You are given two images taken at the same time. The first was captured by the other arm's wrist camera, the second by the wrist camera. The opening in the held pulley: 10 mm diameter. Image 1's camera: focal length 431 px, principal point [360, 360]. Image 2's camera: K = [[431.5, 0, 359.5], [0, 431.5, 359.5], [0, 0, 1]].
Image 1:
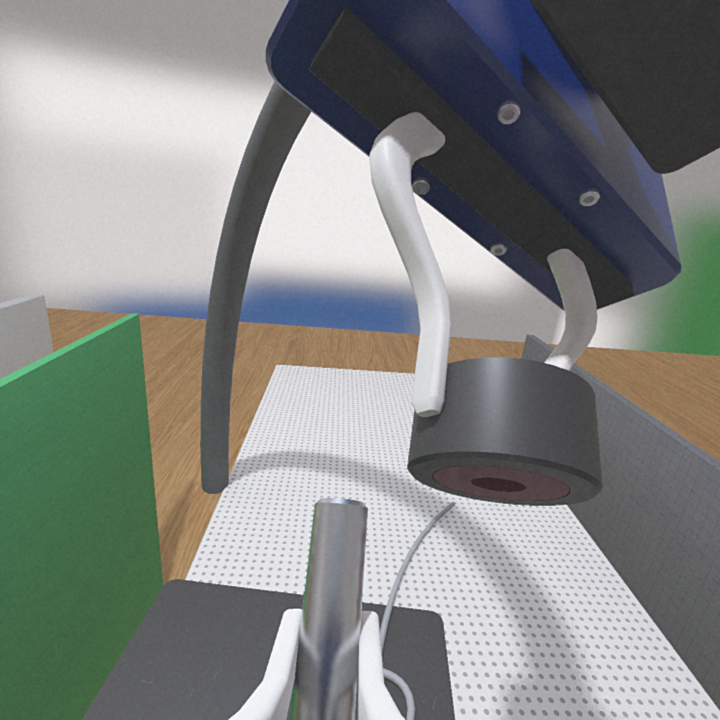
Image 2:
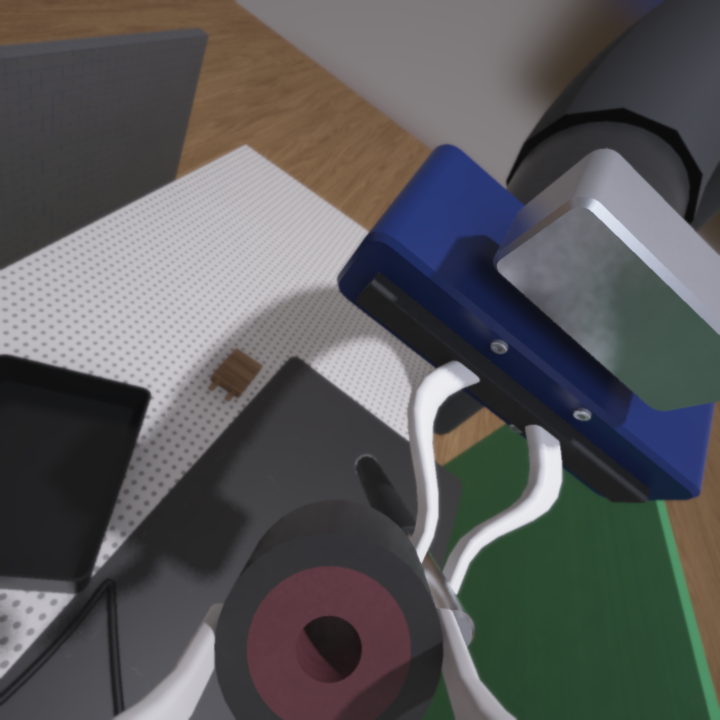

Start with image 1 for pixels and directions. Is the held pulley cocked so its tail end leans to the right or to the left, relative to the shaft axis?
right

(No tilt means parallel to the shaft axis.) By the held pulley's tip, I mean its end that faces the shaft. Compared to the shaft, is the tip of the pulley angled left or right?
Left.

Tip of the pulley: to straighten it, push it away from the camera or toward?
Away

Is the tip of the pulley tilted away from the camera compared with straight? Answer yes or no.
no

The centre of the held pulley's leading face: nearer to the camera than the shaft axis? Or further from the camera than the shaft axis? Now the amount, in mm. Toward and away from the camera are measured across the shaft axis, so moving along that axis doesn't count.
further, 8.3 mm

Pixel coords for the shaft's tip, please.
[341, 501]

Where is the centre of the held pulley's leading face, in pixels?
[498, 484]

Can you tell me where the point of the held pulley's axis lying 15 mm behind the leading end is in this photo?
[500, 410]

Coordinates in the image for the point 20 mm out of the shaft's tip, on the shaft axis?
[351, 393]

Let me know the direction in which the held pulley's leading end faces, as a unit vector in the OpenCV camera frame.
[-0.17, 0.87, -0.45]

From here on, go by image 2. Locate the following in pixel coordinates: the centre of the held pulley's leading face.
[335, 589]

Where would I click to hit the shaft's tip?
[454, 634]

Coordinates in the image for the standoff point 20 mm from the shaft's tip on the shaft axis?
[494, 710]

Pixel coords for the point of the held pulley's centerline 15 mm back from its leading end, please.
[330, 637]

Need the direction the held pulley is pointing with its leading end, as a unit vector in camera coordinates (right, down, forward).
[-0.01, 0.03, 1.00]

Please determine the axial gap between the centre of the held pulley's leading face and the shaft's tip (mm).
5.7 mm

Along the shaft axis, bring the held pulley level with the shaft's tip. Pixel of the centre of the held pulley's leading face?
[333, 574]

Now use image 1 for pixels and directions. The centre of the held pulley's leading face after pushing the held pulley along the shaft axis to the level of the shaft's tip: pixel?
[499, 516]

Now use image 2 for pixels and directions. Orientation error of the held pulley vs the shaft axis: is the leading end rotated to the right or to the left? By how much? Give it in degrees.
right, 5°

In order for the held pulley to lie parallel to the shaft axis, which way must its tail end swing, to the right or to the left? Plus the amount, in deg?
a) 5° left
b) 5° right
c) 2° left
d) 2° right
b
